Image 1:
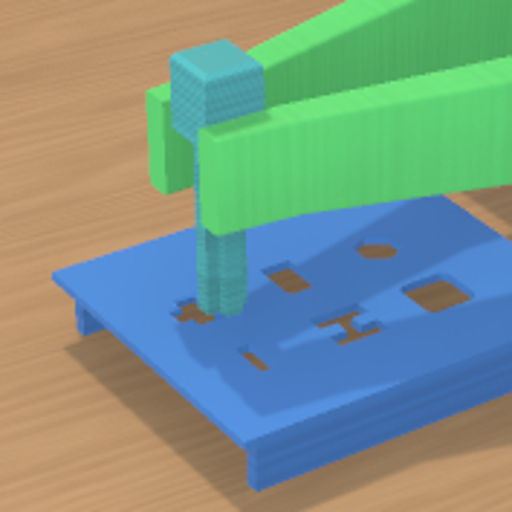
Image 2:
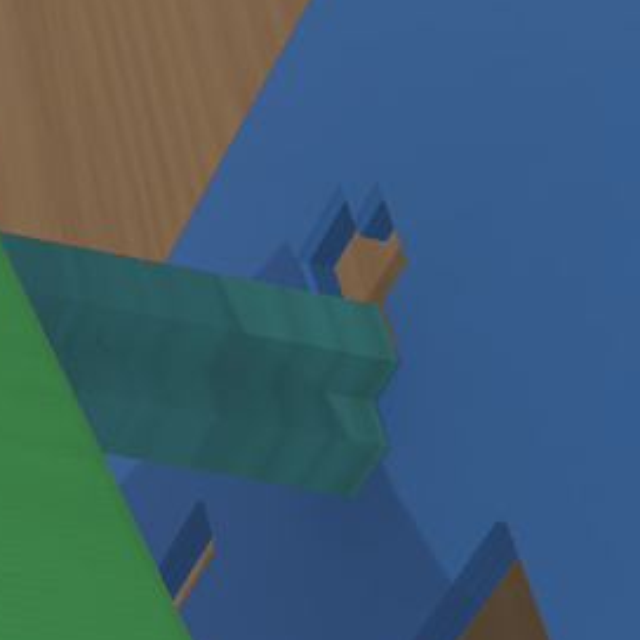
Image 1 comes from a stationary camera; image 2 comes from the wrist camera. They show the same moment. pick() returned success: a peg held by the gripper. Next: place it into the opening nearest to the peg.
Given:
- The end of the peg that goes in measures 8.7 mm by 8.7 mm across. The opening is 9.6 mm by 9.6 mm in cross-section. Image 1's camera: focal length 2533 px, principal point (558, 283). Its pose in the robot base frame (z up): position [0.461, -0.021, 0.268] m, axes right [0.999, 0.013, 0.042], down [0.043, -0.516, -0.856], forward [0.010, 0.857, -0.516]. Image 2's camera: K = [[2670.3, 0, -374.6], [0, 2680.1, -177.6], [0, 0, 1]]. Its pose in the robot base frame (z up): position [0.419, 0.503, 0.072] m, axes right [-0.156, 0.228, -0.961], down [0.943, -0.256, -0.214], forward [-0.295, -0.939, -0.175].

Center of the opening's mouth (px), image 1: (197, 308)
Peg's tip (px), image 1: (223, 304)
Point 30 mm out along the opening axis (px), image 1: (192, 169)
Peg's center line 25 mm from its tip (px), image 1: (219, 190)
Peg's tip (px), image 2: (347, 398)
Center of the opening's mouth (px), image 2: (342, 301)
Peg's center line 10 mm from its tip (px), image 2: (144, 360)
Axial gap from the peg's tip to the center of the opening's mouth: 0.2 mm
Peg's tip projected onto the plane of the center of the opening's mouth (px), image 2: (351, 399)
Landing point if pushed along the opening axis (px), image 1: (223, 305)
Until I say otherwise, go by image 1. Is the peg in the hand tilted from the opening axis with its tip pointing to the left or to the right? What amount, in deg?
0 degrees
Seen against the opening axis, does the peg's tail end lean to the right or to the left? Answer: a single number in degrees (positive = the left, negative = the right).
0
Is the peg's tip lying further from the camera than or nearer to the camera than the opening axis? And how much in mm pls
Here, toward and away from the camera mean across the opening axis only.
0.8 mm further
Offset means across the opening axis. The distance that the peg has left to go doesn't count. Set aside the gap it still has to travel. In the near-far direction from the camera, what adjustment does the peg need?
Move it nearer the camera.
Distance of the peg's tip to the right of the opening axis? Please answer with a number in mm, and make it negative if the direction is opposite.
4.8
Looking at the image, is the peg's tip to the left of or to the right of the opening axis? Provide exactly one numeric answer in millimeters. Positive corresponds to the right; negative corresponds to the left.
4.8
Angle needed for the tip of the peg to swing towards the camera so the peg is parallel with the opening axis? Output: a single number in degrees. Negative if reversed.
0
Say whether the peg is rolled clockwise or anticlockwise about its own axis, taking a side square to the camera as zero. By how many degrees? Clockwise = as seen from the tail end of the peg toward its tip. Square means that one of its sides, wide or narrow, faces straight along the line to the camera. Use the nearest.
Unclear from this view: somewhere between 14 degrees anticlockwise and 43 degrees anticlockwise. I'd look again from closer, or from another side.
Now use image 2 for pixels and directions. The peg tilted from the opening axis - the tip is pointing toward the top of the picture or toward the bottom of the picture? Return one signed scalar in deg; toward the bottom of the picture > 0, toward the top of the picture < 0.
0
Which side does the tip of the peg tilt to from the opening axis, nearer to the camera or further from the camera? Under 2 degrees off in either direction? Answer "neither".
neither
